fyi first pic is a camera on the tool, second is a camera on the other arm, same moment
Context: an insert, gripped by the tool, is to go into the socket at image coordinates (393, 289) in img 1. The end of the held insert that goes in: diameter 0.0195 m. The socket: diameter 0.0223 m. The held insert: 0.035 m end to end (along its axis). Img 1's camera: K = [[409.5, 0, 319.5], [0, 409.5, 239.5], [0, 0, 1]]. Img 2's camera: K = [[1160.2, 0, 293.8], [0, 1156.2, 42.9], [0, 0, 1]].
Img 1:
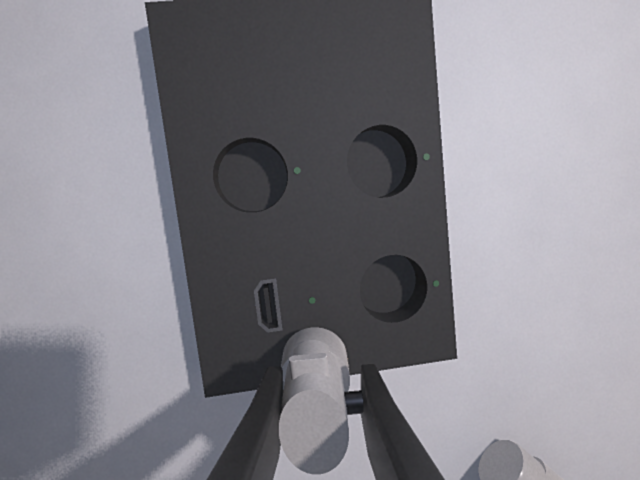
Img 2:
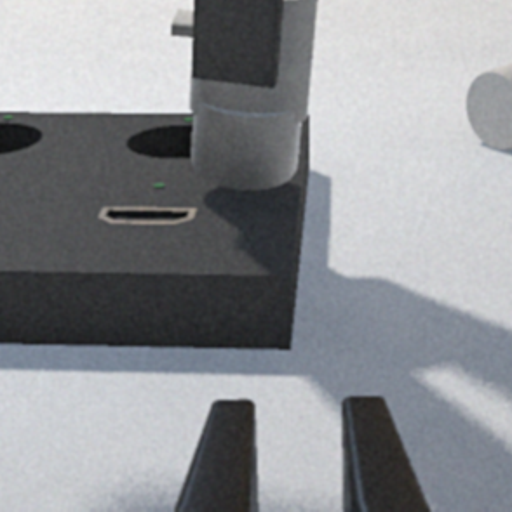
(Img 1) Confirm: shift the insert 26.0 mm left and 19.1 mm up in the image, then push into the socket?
No. That move goes the wrong way. Swing the insert's tail end 6° right and 6° up in the image, pivoting on its tip. Shift the insert 26.0 mm right and 19.1 mm up in the image. Then guide it straight in.
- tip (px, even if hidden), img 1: [314, 355]
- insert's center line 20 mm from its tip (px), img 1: [314, 393]
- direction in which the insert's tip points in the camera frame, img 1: [-0.01, -0.21, 0.98]
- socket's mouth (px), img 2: [179, 141]
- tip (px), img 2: [244, 166]
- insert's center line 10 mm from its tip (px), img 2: [247, 117]
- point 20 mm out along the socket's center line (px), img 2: [176, 49]
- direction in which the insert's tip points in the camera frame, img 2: [-0.08, 0.93, 0.35]
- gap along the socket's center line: 4.9 mm
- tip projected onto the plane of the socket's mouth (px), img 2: [244, 190]
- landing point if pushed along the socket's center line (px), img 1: [313, 349]

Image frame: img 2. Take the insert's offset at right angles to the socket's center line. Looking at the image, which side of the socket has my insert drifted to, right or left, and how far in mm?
Right, 12.5 mm

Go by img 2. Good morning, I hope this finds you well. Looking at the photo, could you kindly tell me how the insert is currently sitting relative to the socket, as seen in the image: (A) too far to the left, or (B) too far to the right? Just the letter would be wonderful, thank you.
B
